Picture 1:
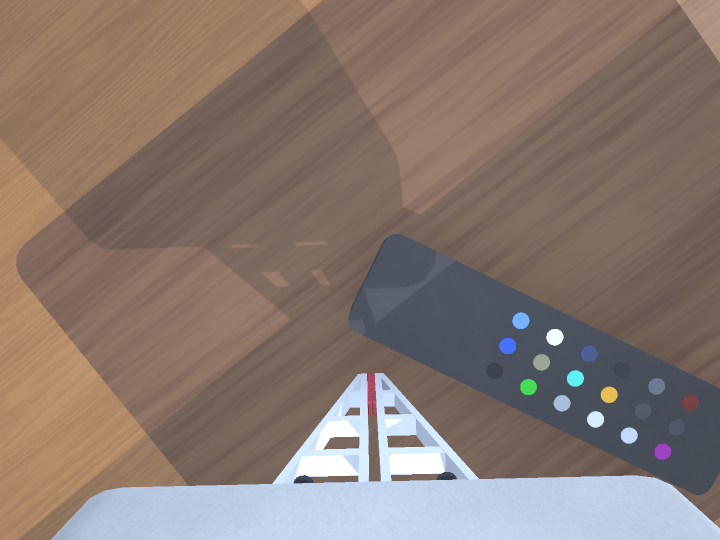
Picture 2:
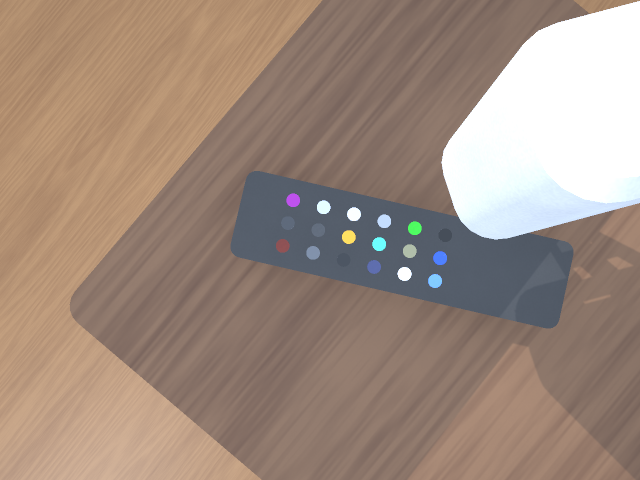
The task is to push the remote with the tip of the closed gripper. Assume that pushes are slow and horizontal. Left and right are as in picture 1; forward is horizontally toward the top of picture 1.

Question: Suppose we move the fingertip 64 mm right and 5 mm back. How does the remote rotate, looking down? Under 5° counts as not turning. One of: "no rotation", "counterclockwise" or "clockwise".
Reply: no rotation

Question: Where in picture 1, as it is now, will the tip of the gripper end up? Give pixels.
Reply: (508, 390)
